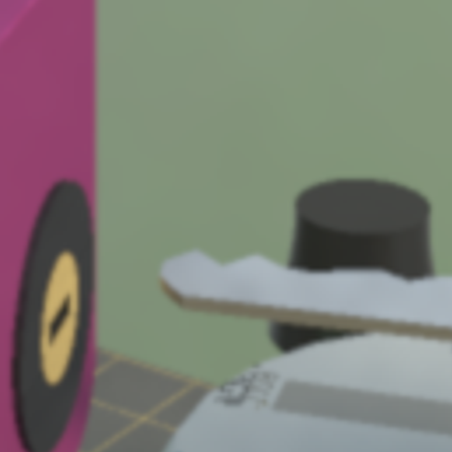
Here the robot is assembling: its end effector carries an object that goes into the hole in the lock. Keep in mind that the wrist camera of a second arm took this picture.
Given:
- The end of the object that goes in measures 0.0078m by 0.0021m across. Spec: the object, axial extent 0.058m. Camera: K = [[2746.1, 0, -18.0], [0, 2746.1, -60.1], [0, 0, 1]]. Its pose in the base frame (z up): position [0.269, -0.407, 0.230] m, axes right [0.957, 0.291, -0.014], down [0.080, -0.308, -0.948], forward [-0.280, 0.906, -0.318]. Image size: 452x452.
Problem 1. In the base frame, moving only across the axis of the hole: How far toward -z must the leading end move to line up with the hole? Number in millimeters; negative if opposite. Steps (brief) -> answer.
Move toward the bottom of the picture ≈ 5.8 mm, along [0.00, -0.45, -0.89]
Move away from the viewer ≈ -2.1 mm, along [0.00, 0.89, -0.45]
z: 5.8 × -0.89 + -2.1 × -0.45 = -4.2 mm
=> 4.2
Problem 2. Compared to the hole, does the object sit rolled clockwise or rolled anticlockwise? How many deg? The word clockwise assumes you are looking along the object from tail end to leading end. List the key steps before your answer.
Across its leading end, its midline runs from (162,267) to (163,282)
Matched to the hole, that would run from (162,266) to (162,284)
So it's rolled about 15° anticlockwise
=> 15 deg anticlockwise
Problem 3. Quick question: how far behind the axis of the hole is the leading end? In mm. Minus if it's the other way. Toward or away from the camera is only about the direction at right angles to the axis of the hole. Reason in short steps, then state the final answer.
Leading end at (162,275), hole at (59,318)
Gap along the axis ≈ 10.1 mm
Pushed straight in, it lands at (70,264)
Its miss has a component of 4.7 px away from the viewer
Scale that way ≈ 2.23 px/mm
Offset = 4.7 / 2.23 = 2.1 mm
=> 2.1
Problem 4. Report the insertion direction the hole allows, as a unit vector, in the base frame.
[-1.00, 0.00, 0.00]
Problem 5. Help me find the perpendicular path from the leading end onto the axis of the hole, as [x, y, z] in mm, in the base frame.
[0.0, -4.5, -4.3]
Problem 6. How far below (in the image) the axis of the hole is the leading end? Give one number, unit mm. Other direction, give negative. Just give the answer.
-5.8
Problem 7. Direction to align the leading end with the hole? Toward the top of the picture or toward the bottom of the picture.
Down
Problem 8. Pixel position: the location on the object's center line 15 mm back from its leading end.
(301,291)
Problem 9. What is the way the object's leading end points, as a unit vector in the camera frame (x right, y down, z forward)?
[-0.96, -0.08, 0.28]
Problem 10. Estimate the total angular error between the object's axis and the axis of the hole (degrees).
0
